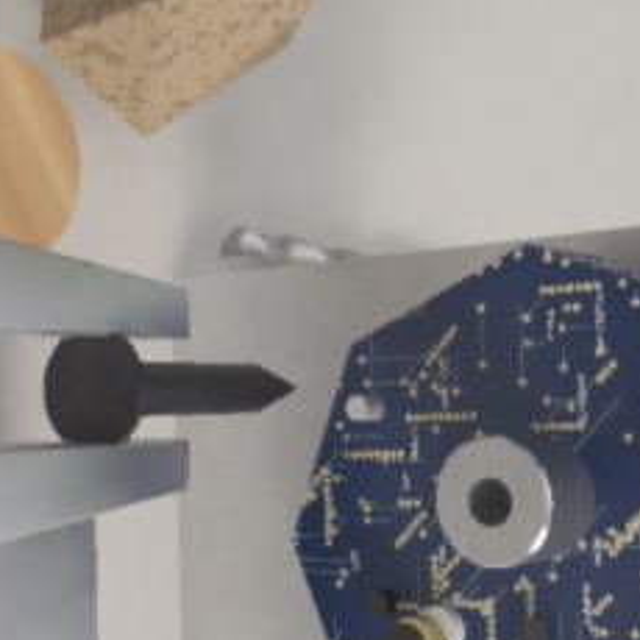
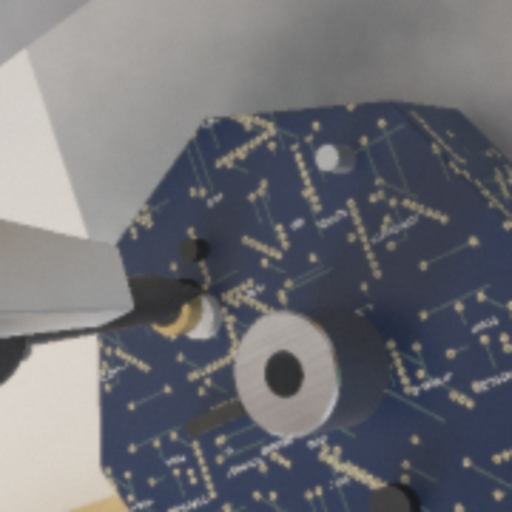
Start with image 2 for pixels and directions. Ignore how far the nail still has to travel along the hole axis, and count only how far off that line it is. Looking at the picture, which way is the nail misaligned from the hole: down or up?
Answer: Up
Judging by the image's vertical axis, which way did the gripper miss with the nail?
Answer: Up
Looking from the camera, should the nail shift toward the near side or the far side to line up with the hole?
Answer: Far side
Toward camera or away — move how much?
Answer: 11 mm away from the camera.
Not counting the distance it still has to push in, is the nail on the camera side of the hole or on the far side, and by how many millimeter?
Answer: On the camera side, 11 mm.
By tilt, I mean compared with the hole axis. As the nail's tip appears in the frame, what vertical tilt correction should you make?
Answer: Tip tilted down
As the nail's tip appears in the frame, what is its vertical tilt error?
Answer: Tip tilted up
